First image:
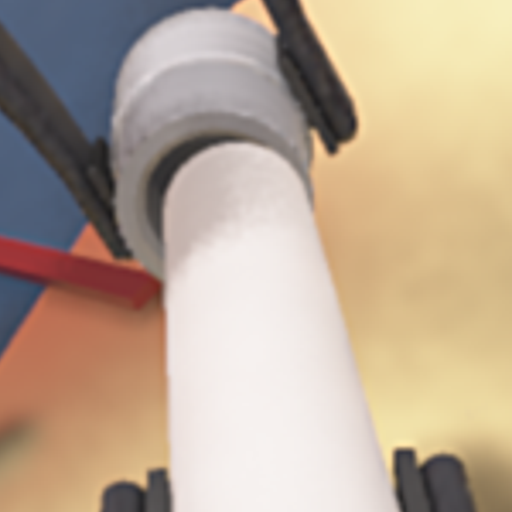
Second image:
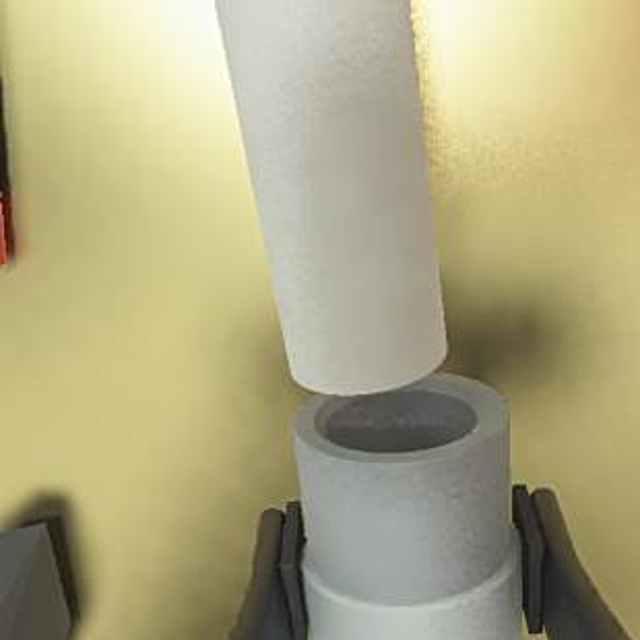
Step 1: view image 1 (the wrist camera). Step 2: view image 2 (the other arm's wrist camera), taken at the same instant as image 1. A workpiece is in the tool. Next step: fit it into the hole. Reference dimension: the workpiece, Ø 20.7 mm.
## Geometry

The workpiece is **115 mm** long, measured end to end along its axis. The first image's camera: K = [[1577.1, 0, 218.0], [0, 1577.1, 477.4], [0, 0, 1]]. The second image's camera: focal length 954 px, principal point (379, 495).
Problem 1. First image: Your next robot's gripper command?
Swing the workpiece's tail end 5 deg away from the camera, pivoting on its tip. Shift the workpiece 3.1 mm left and 2.0 mm away from the camera. Then slide it straight in.
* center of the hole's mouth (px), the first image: (214, 205)
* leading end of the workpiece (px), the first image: (236, 214)
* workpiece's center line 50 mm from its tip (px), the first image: (257, 350)
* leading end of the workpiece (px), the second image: (368, 357)
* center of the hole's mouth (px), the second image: (400, 412)
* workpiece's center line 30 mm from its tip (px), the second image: (330, 118)
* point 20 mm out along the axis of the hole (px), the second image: (389, 268)
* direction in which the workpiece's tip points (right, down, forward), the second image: [0.14, 0.82, 0.55]
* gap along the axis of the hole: 8.6 mm
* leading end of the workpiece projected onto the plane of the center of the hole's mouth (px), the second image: (373, 416)
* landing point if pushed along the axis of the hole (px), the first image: (234, 191)
